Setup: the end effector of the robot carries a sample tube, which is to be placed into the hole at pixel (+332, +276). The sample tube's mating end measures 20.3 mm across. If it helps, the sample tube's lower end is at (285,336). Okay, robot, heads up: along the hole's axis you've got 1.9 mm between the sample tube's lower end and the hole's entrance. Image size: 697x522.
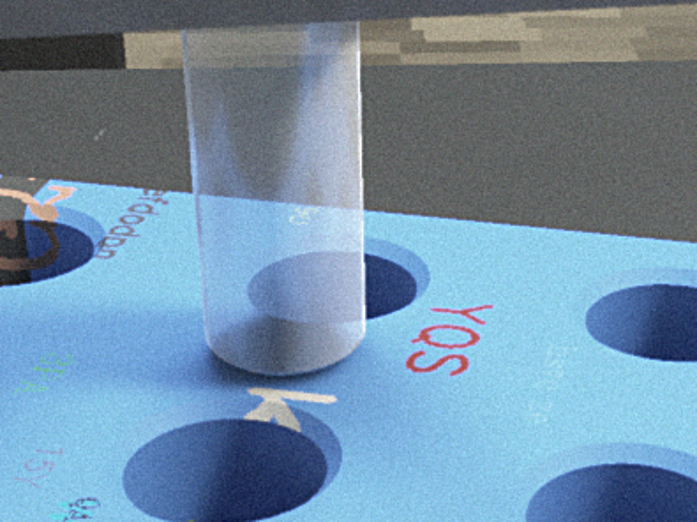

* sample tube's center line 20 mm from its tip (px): (278,196)
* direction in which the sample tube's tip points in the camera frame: [-0.03, 0.84, 0.55]
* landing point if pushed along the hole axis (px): (286,349)

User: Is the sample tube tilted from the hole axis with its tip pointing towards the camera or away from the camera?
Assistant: away

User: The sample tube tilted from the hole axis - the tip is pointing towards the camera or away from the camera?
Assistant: away

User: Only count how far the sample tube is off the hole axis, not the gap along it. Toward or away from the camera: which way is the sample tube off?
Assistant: Toward the camera

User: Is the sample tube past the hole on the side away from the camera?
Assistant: No
